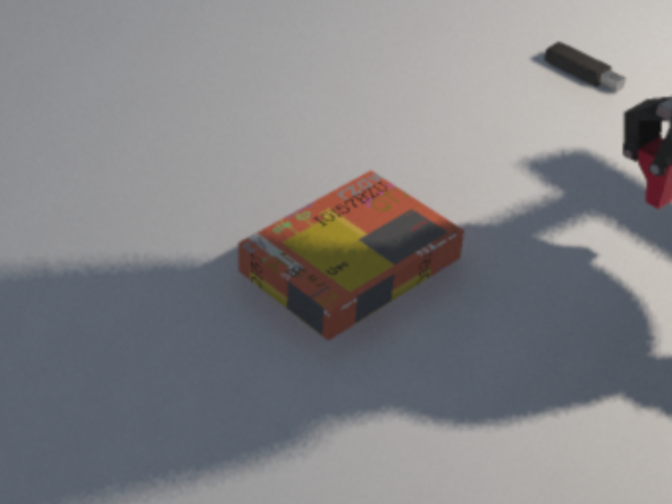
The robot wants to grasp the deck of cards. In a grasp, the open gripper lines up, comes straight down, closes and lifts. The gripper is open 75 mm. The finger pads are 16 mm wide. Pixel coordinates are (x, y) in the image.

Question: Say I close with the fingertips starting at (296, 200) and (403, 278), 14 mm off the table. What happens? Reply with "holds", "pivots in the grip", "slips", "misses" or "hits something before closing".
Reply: holds
